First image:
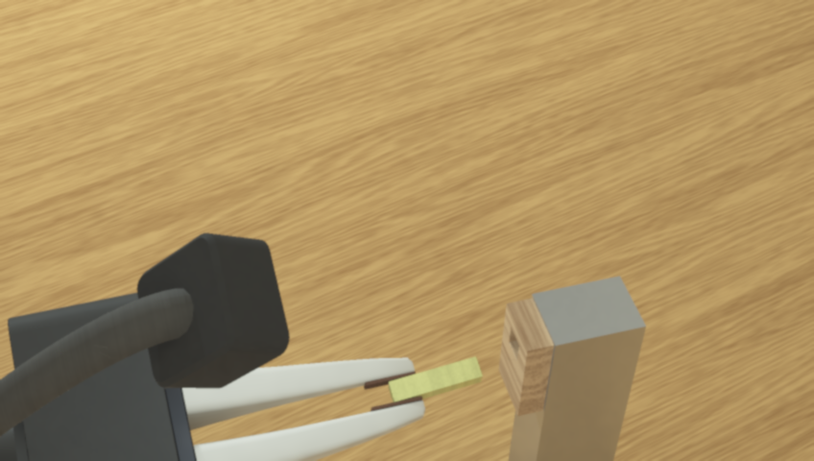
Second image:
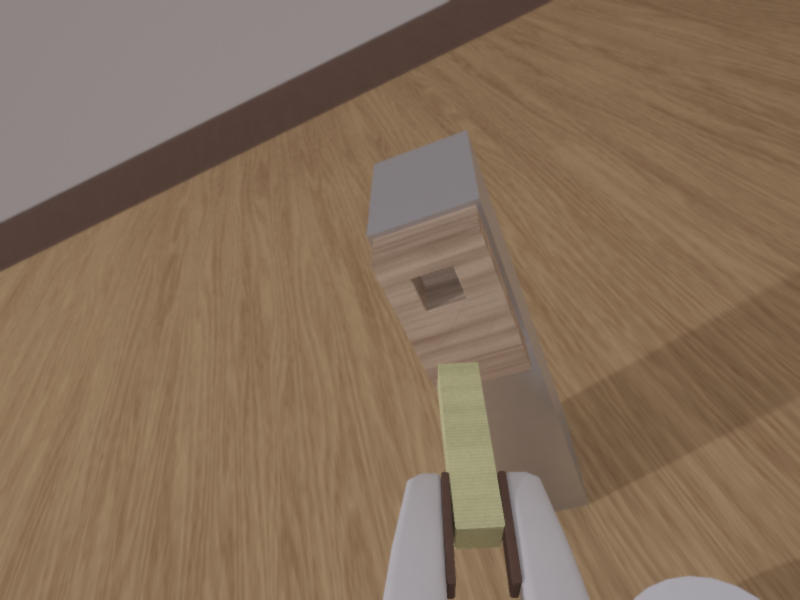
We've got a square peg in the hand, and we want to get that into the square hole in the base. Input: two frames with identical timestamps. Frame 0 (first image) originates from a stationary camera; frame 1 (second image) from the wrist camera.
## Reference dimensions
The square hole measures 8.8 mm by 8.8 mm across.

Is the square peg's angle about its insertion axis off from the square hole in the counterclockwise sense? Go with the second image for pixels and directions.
No.
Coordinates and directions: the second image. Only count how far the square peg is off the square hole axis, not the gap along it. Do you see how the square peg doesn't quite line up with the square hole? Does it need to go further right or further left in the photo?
It needs to go further left.
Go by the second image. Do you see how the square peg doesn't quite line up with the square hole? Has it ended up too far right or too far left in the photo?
It's ended up too far right.
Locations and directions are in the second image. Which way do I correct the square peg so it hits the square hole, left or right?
left
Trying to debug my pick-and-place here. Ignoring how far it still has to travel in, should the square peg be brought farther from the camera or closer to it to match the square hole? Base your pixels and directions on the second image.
Closer
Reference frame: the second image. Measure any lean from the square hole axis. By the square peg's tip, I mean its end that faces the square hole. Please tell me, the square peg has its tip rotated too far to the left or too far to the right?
Too far to the left.
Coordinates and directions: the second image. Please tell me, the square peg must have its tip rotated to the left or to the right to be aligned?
To the right.
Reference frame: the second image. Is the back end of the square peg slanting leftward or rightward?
It slants rightward.
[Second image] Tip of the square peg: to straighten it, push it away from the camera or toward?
Away
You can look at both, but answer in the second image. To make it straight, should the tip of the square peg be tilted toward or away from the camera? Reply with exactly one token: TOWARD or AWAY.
AWAY
